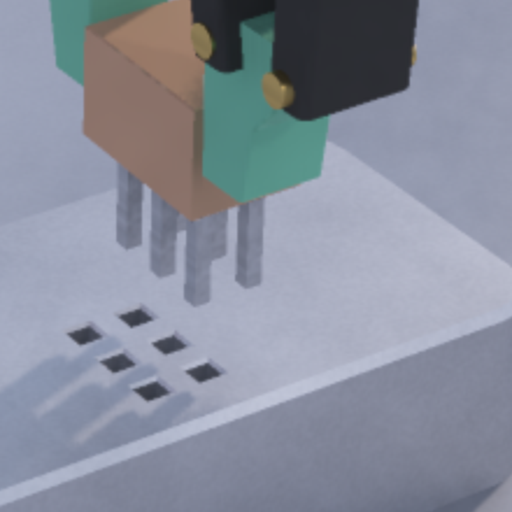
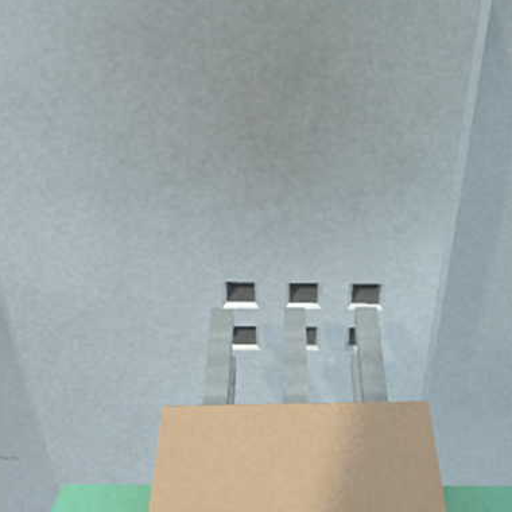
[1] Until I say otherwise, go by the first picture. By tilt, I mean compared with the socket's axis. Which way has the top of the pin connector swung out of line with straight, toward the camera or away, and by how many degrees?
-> Toward the camera, 1.6°

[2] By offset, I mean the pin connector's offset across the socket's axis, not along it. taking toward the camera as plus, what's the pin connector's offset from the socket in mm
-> -5 mm

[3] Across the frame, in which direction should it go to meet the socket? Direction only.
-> left

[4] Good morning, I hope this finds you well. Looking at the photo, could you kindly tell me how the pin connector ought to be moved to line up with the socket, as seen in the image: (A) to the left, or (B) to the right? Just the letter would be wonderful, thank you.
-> A

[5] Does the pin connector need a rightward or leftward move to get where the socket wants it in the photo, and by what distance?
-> Leftward, 6 mm
